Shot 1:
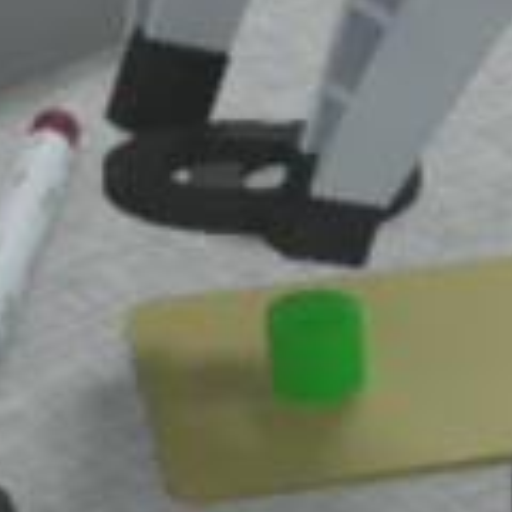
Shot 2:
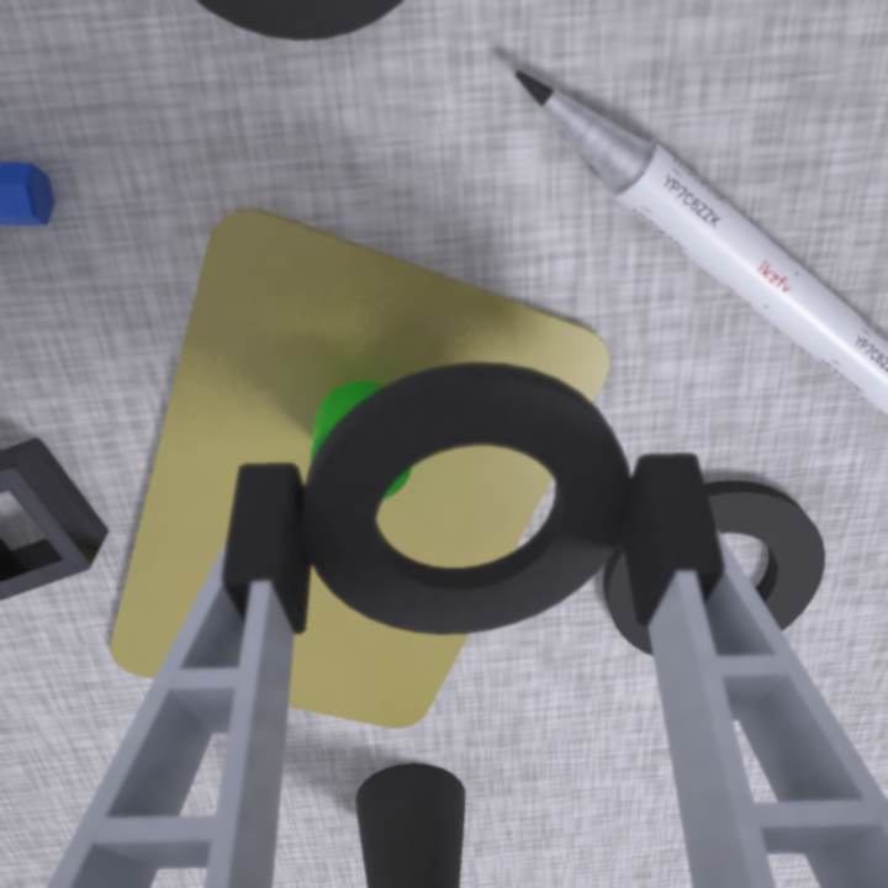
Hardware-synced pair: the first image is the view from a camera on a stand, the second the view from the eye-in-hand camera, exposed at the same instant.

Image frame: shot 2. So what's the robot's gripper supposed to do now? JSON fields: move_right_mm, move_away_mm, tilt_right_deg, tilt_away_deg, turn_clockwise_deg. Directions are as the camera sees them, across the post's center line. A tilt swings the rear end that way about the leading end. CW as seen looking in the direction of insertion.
{"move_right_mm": -17.4, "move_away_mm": 4.3, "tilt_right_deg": -3, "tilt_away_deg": -5, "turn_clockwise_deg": 0}
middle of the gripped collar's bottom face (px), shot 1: (238, 188)
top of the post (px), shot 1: (313, 311)
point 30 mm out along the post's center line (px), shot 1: (303, 170)
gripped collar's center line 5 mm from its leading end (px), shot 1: (238, 163)
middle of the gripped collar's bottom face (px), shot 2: (465, 501)
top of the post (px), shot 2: (361, 462)
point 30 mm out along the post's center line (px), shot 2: (356, 565)
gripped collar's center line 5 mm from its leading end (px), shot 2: (470, 522)
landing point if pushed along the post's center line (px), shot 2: (455, 436)
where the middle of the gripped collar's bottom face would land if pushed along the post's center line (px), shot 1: (246, 284)

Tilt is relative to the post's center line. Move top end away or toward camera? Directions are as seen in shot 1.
toward

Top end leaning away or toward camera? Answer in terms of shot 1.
away

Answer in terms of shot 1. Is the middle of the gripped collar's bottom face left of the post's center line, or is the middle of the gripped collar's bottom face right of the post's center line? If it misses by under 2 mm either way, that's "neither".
left

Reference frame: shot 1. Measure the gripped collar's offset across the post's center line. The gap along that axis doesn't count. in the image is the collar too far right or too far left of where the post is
too far left
